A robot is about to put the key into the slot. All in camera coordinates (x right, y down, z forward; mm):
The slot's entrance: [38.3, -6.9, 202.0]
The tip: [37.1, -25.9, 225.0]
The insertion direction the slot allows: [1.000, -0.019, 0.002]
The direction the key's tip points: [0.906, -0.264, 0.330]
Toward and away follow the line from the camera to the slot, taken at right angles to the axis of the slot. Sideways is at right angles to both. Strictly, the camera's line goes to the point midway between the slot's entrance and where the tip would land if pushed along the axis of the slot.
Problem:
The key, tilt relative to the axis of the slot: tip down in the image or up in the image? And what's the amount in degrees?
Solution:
13 deg up
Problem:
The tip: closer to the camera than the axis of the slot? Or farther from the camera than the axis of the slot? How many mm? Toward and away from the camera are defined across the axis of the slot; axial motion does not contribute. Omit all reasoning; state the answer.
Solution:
24.3 mm farther
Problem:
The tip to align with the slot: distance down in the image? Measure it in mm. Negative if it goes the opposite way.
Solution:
+17.3
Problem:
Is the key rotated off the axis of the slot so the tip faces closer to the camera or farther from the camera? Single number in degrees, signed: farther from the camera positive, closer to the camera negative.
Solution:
+21
